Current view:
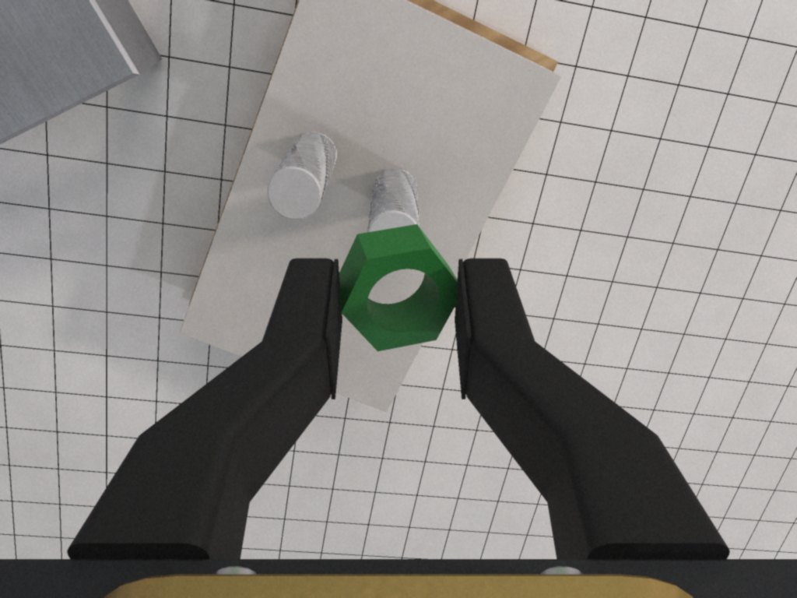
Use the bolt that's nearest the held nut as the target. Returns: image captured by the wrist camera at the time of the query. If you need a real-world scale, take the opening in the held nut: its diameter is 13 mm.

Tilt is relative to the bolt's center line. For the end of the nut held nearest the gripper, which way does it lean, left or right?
right
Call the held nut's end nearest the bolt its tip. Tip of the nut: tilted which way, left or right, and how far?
13° to the left
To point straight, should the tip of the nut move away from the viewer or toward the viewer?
away
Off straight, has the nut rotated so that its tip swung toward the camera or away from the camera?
Toward the camera
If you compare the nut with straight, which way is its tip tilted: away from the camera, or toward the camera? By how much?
Toward the camera, 7 degrees
